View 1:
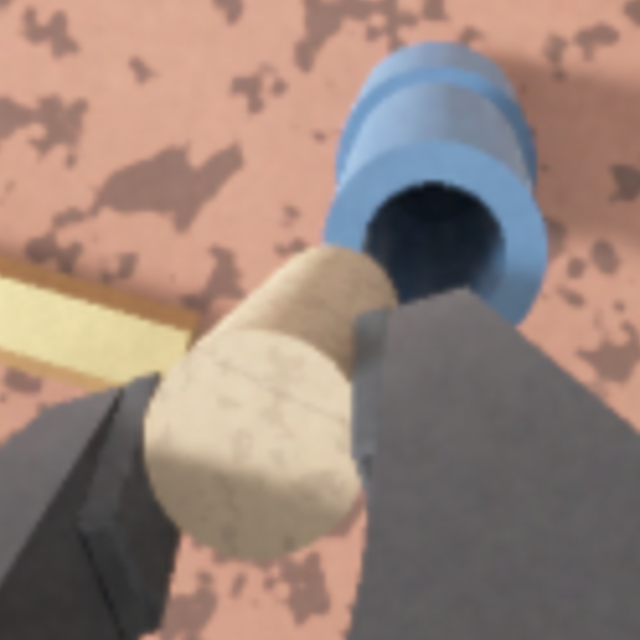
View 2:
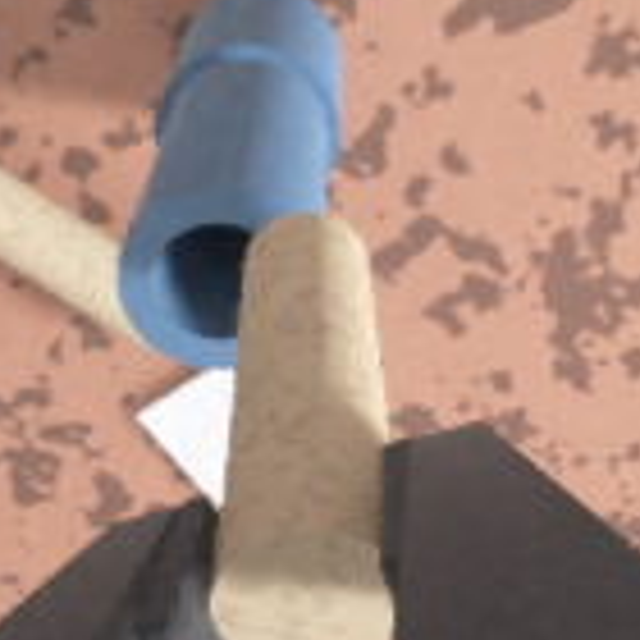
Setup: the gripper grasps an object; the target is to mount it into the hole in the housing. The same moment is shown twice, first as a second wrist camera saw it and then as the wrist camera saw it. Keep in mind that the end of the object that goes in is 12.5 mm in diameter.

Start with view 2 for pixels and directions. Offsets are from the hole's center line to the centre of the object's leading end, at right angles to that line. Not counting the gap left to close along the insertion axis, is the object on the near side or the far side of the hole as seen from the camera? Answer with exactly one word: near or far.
near
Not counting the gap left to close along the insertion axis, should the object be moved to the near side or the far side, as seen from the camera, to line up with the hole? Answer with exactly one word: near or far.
far
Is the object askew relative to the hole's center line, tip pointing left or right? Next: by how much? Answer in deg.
Left, 2.4 degrees
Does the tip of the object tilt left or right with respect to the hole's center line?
Left
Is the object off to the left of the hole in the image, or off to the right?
It's off to the right.
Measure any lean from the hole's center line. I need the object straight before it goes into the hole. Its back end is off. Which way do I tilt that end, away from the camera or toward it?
Toward the camera.
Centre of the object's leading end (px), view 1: [331, 311]
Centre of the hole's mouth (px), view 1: [433, 252]
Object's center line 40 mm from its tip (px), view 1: [260, 434]
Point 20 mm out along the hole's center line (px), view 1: [432, 316]
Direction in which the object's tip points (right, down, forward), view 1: [0.06, 0.04, 1.00]
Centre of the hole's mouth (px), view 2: [219, 282]
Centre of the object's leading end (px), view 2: [306, 264]
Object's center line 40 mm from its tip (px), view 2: [310, 580]
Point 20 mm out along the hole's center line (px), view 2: [198, 389]
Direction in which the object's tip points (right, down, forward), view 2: [-0.08, -0.47, 0.88]
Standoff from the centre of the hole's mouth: 5 mm
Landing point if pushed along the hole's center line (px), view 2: [307, 242]
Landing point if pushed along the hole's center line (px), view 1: [335, 296]
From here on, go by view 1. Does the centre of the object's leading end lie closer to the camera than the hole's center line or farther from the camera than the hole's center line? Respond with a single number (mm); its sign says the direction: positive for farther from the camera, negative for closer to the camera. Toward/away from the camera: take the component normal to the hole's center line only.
6
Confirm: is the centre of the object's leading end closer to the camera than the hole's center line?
No
